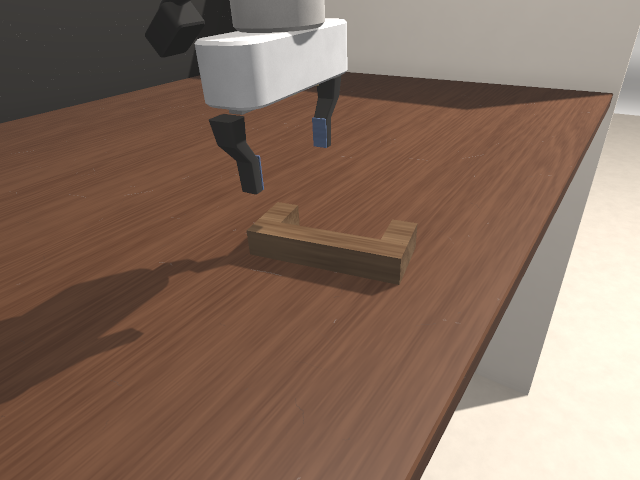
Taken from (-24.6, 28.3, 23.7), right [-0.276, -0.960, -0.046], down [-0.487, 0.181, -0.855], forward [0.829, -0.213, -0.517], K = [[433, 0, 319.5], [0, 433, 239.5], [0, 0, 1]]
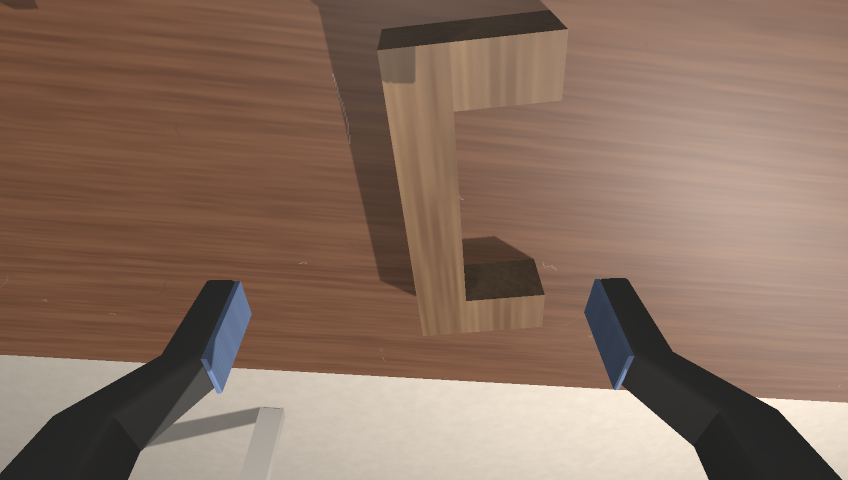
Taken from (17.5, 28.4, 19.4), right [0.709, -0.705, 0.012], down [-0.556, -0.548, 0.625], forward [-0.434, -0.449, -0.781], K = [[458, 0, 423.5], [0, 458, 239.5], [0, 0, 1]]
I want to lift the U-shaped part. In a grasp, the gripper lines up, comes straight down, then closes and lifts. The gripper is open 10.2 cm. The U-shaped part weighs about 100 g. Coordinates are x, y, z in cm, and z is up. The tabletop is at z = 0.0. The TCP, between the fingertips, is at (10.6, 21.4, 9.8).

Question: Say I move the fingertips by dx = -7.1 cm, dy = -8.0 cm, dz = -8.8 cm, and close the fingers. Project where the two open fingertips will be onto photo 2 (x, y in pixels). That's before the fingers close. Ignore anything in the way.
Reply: (344, 316) and (516, 315)

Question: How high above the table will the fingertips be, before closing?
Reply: 1.0 cm

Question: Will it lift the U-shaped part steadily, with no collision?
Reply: No.
